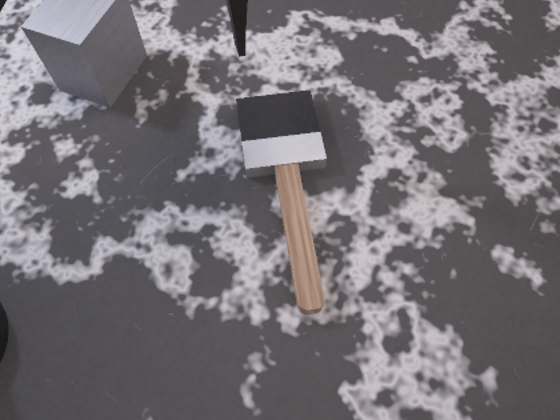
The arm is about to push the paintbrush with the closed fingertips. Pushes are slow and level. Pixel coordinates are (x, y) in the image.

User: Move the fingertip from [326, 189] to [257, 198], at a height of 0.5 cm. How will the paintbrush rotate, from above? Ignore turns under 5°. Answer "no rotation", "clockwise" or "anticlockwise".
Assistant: clockwise
